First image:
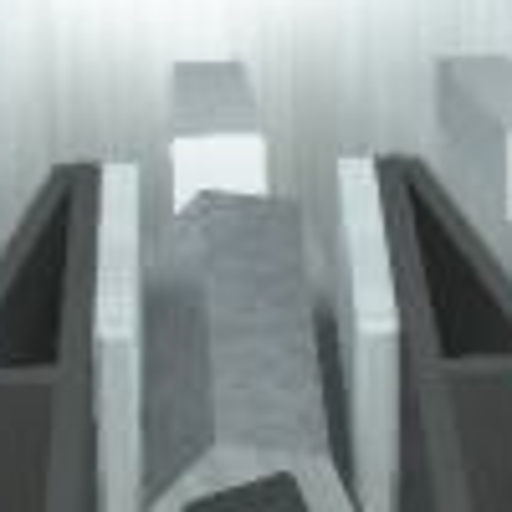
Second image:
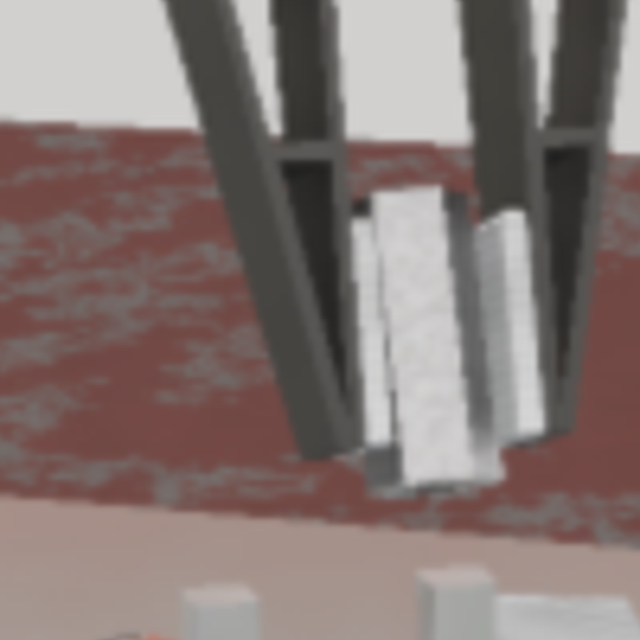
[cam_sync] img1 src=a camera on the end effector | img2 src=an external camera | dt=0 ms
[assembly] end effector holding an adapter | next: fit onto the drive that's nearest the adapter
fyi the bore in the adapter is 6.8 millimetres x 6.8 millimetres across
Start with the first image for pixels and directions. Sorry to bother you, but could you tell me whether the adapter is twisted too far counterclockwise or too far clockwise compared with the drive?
Counterclockwise

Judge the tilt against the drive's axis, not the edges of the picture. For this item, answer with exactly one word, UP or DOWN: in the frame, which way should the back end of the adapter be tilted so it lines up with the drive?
UP

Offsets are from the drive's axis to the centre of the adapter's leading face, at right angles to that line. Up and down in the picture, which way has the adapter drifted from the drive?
Down

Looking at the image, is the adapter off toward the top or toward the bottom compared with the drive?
It's off toward the bottom of the image.

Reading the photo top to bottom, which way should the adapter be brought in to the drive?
Toward the top

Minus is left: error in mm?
0.9 mm
